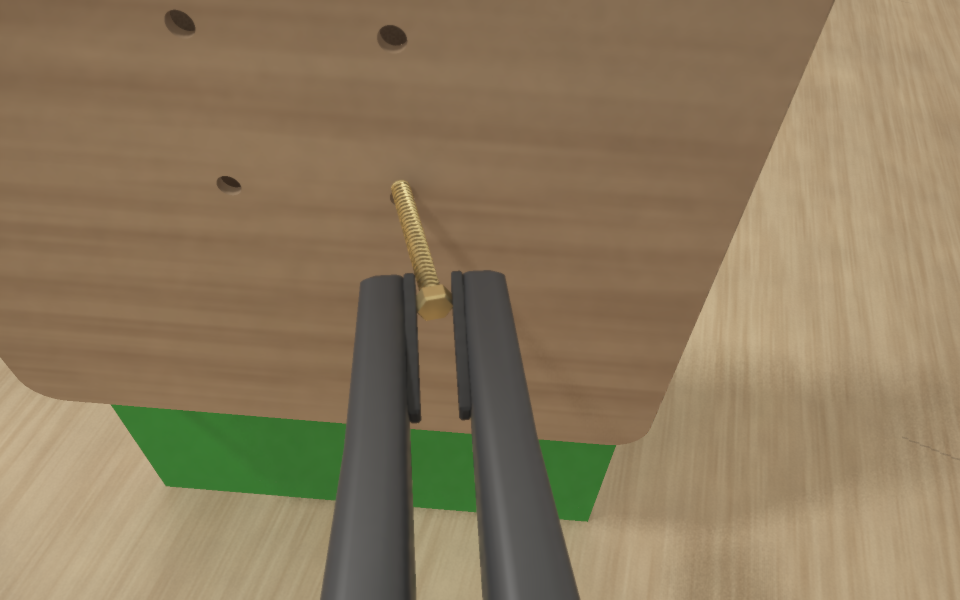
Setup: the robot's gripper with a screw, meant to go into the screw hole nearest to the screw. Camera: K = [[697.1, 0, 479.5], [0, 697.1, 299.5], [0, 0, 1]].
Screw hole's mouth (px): (402, 198)
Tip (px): (400, 187)
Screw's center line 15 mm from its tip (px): (420, 255)
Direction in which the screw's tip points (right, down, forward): [-0.26, -0.74, 0.63]
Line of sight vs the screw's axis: 41°
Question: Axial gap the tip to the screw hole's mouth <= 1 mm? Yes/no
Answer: Yes
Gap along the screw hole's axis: 0.6 mm
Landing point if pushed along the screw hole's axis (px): (400, 184)
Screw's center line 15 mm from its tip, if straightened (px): (384, 257)
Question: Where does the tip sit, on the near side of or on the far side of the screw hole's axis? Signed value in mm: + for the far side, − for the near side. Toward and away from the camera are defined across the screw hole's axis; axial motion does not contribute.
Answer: -2.8
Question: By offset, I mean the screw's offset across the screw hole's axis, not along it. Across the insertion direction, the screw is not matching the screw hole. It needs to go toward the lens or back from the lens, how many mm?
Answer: Back from the lens, 2.8 mm.
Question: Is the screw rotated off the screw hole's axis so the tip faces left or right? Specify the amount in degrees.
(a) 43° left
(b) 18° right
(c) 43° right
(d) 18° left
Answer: d
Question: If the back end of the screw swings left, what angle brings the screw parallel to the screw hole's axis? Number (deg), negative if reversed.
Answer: 18
